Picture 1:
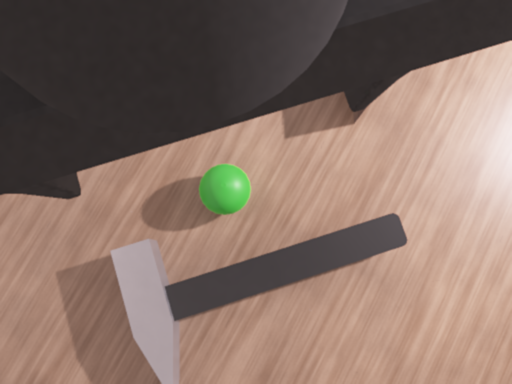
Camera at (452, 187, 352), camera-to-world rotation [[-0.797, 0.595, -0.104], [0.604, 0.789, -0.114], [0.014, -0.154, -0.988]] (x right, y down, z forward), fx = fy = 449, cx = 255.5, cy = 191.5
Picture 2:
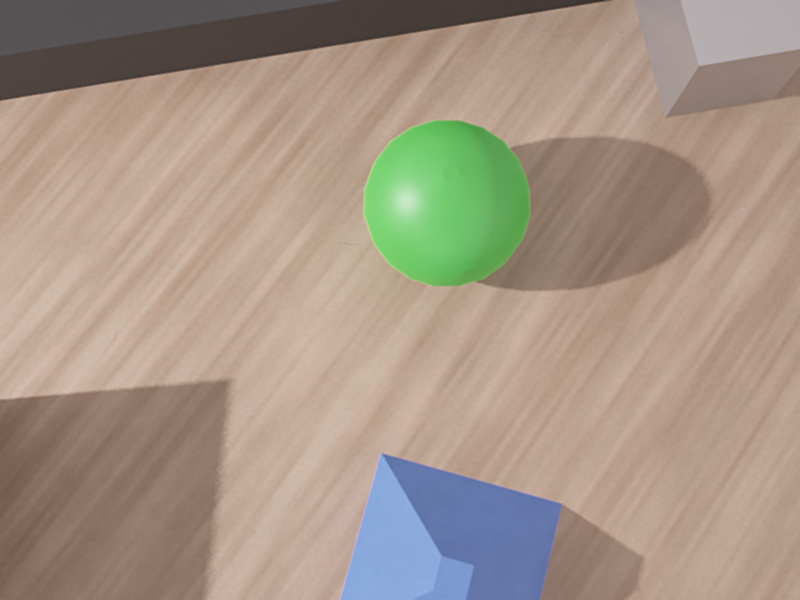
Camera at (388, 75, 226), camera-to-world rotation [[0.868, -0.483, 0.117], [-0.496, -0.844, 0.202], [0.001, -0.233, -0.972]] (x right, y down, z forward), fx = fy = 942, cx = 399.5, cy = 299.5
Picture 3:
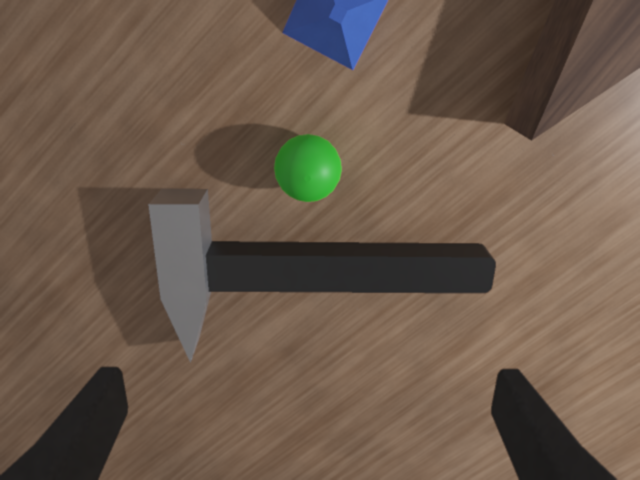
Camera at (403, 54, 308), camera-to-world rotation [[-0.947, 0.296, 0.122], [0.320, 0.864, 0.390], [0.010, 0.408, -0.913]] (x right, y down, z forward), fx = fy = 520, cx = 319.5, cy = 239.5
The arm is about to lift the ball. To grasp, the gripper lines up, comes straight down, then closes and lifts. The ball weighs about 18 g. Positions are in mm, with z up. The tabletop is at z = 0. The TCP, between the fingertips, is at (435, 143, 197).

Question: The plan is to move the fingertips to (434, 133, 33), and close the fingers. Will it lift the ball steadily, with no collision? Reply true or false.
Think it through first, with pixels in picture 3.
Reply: Open fingertips: (217, 174) and (397, 176)
Their height above the table: 33 mm
Way in: clear.
The fingers overlap it by 5 mm from their tips.
They meet a corner or a slope.
That's too steep for friction to hold.
Answer: false
